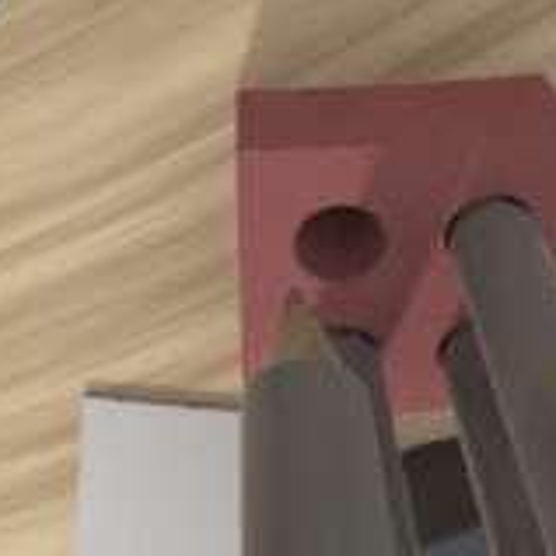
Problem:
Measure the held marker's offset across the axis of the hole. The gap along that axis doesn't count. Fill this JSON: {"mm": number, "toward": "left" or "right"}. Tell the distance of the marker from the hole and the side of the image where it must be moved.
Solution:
{"mm": 7.5, "toward": "right"}
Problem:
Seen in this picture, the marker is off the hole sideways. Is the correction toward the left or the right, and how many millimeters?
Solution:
Toward the right, 7.5 mm
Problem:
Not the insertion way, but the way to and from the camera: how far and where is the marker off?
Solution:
12.6 mm too close to the camera
